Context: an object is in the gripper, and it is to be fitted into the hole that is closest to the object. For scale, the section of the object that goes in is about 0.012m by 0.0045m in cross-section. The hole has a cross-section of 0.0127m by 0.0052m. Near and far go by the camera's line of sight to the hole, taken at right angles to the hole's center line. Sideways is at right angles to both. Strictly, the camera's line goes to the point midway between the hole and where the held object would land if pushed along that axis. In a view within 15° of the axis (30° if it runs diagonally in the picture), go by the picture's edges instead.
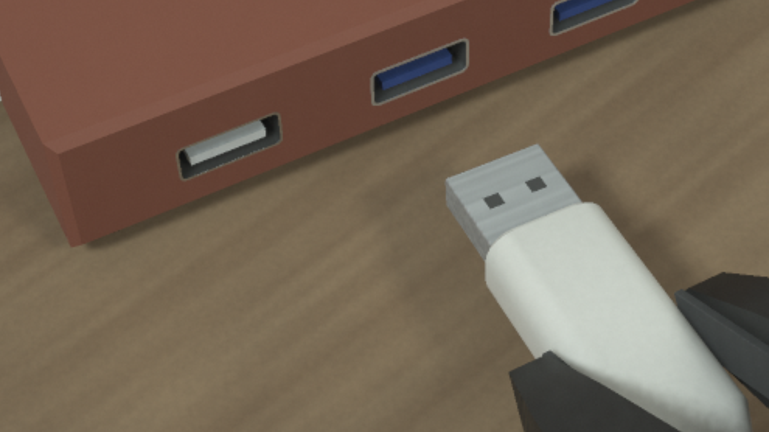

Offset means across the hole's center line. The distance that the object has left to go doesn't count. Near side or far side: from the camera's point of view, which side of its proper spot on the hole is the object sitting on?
Near side
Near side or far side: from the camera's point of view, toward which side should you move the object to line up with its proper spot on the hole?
Far side
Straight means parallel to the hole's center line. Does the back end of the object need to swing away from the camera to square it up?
Yes
